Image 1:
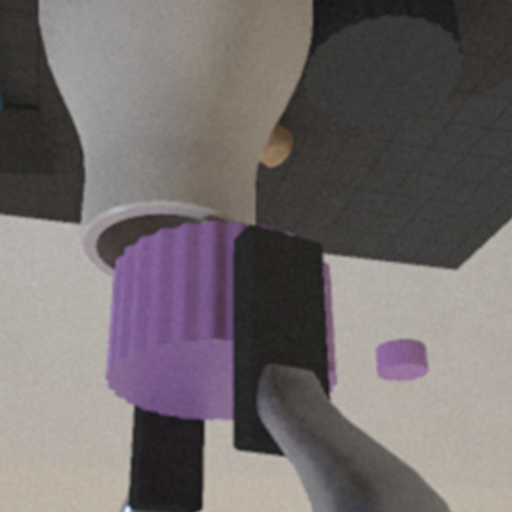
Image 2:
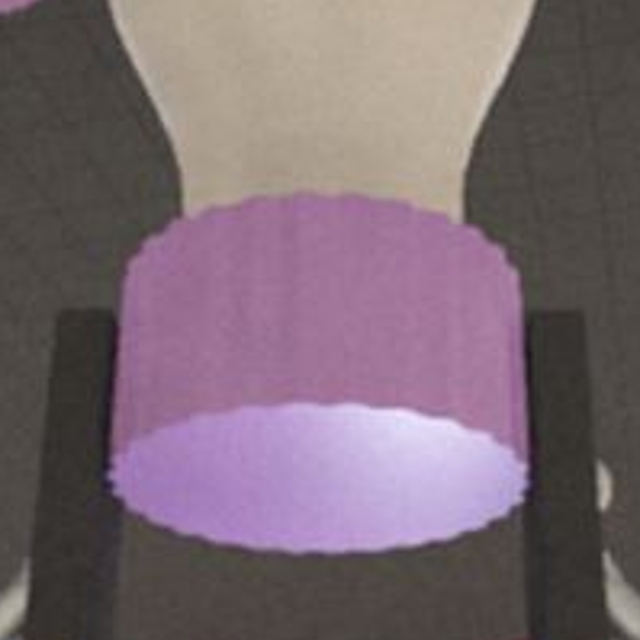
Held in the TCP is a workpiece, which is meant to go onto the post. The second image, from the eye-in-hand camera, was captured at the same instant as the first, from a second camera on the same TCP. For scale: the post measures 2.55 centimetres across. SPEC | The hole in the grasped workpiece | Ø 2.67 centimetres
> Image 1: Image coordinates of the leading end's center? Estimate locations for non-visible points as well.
(222, 279)

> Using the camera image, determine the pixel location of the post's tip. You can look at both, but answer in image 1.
(168, 252)

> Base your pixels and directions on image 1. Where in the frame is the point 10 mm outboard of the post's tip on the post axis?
(165, 314)

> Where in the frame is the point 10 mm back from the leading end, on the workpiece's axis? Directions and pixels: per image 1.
(222, 341)

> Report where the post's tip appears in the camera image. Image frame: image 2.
(323, 321)

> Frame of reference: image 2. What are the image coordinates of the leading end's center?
(322, 297)

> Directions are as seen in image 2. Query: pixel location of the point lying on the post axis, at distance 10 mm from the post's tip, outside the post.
(324, 423)

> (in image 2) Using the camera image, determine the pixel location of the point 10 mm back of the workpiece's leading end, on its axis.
(321, 408)

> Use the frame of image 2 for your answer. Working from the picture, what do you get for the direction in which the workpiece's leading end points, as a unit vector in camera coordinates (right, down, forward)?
[0.00, -0.91, 0.42]

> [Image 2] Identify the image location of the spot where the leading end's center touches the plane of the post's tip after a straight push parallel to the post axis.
(322, 271)

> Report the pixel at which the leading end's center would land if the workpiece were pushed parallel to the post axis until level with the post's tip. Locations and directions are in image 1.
(222, 265)

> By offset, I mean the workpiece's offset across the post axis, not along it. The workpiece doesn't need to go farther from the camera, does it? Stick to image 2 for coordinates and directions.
Yes, it does.

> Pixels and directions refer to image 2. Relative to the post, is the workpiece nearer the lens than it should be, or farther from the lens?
Nearer

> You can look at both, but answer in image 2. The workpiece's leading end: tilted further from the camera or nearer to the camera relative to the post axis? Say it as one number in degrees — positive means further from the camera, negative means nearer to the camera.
-1

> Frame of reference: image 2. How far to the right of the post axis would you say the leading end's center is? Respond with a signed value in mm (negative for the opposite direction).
-0.1

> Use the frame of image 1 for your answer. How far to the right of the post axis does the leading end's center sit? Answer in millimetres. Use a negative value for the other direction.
8.1

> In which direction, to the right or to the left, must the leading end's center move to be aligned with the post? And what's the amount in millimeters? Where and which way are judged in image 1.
8.1 mm left
